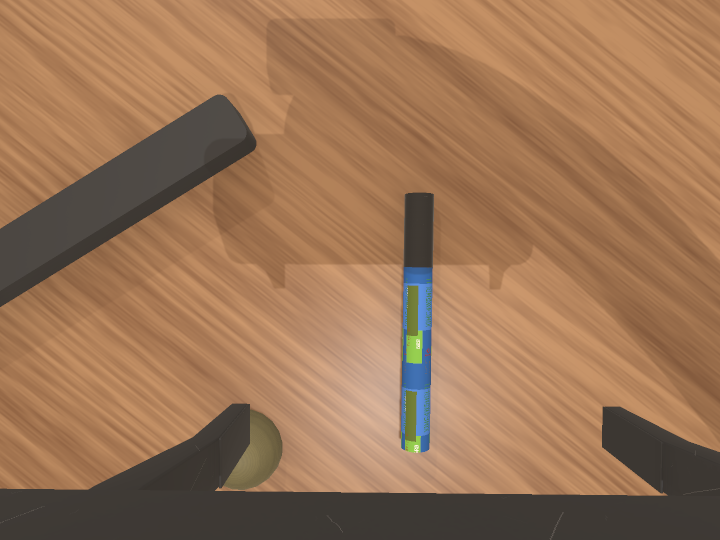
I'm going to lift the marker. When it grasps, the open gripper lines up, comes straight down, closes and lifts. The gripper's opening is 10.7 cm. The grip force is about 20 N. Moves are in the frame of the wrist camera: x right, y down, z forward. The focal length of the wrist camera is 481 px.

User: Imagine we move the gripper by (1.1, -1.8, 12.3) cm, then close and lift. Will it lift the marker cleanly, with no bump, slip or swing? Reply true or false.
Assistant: true

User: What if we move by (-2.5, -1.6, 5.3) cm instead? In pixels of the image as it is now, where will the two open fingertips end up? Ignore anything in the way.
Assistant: (219, 345) and (477, 346)

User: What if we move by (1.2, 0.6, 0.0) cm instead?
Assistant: (289, 443) and (641, 447)

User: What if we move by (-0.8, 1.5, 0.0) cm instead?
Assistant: (223, 472) and (574, 476)
